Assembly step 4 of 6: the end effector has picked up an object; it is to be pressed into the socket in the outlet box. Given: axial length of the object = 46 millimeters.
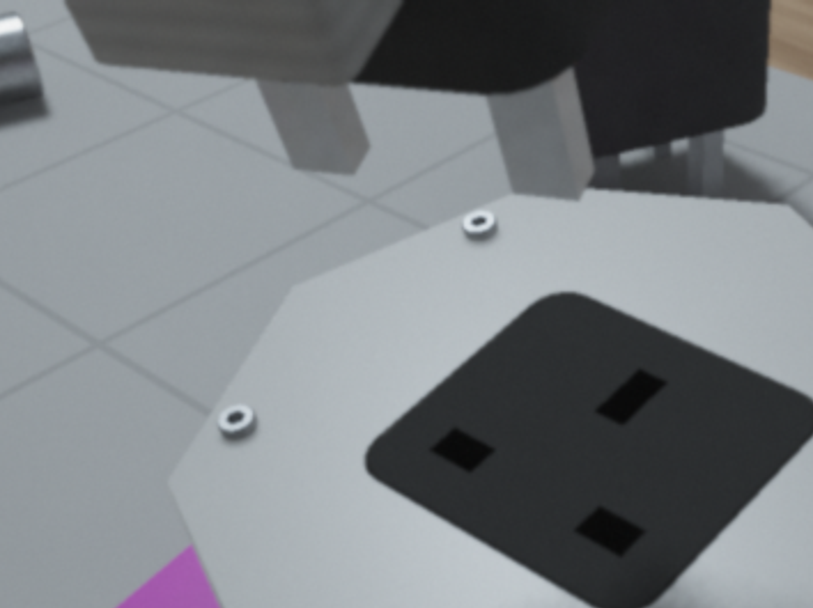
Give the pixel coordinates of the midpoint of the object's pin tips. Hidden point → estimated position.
[479, 104]
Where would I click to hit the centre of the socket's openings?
[589, 436]
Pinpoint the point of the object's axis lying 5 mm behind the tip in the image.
[466, 60]
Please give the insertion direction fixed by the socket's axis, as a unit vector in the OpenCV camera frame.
[0.13, 0.64, 0.76]
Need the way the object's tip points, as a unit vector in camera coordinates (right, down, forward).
[0.16, 0.56, 0.82]
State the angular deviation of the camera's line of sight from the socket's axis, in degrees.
45
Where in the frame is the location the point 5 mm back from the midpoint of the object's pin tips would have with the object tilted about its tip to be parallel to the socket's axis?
[468, 56]
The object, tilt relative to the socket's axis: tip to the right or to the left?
Right
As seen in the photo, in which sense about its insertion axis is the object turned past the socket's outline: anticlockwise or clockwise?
anticlockwise
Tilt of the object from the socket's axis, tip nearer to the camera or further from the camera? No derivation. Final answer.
Further
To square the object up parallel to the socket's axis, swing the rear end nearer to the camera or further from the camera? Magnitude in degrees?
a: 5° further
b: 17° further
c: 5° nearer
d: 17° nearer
a
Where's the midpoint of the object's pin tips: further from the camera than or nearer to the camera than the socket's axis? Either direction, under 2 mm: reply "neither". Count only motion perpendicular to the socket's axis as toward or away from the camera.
Further
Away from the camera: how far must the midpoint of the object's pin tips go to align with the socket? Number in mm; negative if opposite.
-4.7
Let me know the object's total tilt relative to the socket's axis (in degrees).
6
